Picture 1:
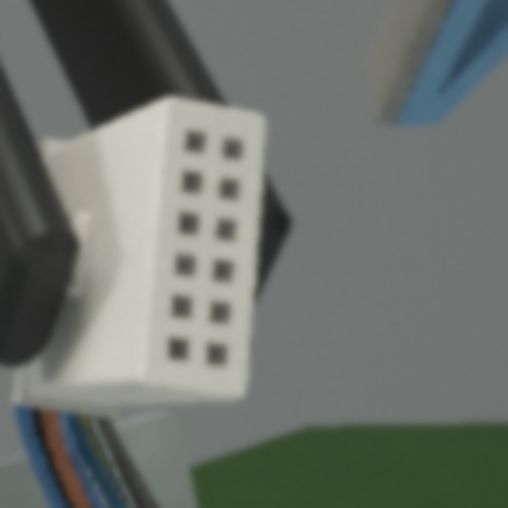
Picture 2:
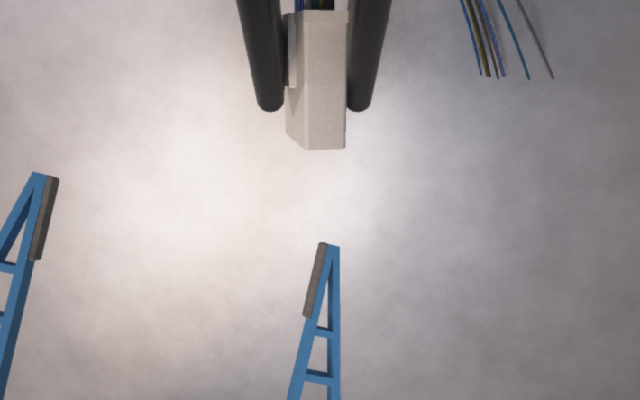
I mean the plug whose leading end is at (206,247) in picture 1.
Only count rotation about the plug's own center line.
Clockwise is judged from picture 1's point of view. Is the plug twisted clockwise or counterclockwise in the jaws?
clockwise

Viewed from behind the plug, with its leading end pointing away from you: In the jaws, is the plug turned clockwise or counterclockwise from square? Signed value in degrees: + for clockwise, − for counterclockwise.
-14

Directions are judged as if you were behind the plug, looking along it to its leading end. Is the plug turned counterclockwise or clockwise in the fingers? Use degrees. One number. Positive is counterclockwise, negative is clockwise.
14

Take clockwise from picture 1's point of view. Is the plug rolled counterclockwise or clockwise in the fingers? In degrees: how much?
clockwise, 14°
